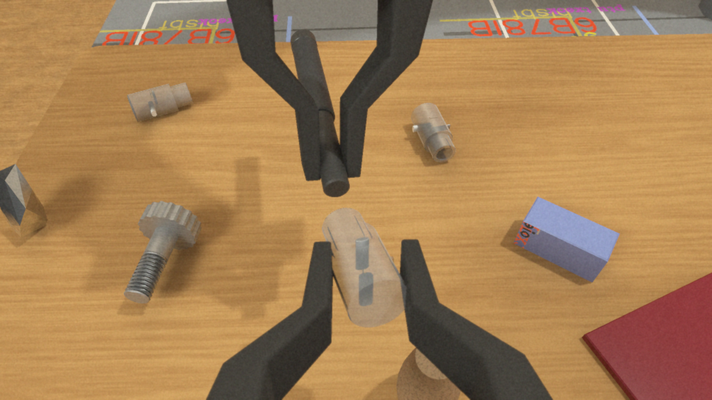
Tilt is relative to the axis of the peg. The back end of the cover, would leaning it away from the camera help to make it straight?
Yes

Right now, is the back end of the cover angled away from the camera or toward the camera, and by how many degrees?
Toward the camera, 12 degrees

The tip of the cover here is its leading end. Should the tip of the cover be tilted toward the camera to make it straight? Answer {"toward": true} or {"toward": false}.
{"toward": true}

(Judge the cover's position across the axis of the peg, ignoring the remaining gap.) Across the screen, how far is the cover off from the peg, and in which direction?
1 mm to the left

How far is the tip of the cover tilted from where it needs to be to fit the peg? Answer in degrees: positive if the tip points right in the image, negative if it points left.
-8°

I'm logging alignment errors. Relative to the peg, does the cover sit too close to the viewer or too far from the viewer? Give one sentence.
It sits too far from the viewer.

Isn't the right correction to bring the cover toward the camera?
Yes

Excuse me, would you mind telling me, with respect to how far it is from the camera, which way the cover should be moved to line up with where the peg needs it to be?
Nearer the camera
